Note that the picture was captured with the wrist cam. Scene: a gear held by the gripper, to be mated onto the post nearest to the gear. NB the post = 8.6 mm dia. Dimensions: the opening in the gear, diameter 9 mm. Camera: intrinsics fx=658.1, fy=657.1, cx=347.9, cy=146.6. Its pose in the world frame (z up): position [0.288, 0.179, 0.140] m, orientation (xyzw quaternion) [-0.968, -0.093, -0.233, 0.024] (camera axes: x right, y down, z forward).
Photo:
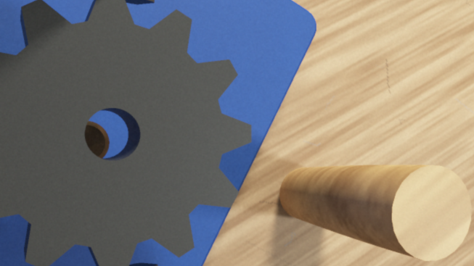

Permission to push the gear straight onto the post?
No. Move the gear 2 mm left and 2 mm toward the bottom of the picture. Then push it straight on.
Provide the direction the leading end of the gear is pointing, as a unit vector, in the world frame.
[0.00, 0.02, -1.00]
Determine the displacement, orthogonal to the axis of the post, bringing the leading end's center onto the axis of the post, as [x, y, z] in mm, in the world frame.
[-2.0, -1.9, 0.0]
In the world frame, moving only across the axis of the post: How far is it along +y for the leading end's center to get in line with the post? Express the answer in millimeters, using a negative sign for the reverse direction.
-2
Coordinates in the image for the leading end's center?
(103, 134)
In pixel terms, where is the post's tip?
(86, 142)
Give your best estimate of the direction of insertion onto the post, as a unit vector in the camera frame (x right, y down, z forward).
[-0.46, 0.00, 0.89]
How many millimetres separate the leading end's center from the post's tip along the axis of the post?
Can't tell exactly when looking along the axis: probably 0 to 15 mm. A look from the side would help.
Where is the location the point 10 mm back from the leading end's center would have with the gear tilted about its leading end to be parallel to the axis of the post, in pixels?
(110, 133)
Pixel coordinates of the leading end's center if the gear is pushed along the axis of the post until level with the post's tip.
(99, 135)
